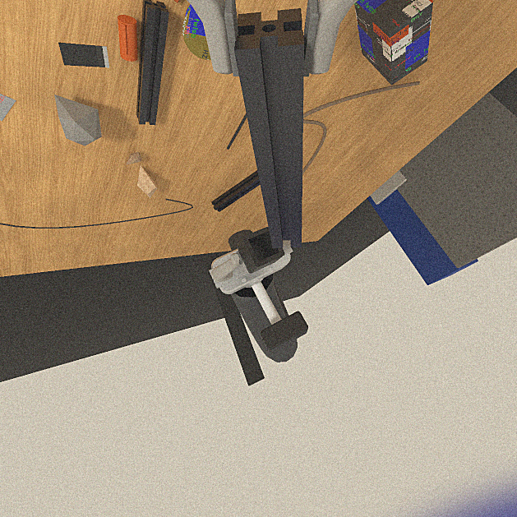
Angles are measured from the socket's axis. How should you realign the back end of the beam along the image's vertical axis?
Tilt it down
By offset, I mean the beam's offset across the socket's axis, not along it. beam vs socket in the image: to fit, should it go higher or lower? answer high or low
high
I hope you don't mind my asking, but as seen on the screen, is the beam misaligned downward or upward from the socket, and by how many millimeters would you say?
Downward, 6 mm
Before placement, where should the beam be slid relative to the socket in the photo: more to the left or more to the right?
It should be slid more to the left.
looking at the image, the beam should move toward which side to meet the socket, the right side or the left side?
the left side
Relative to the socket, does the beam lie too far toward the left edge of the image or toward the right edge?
It lies too far toward the right edge.
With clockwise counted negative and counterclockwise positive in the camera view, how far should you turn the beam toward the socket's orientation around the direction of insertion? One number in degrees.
+29°
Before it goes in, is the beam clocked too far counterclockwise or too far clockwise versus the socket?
clockwise
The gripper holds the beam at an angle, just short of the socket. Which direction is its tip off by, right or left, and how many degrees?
Right, 23 degrees
